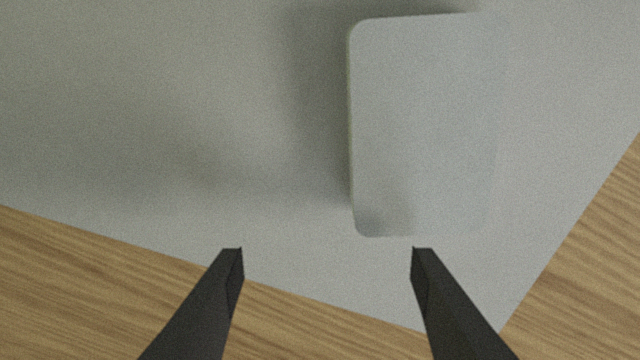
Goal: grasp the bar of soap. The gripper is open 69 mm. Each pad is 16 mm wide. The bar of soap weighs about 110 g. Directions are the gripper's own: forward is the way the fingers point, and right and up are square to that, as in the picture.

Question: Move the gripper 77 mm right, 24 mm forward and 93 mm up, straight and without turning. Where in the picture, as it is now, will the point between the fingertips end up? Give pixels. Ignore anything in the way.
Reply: (529, 16)

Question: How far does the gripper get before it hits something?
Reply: About 71 mm
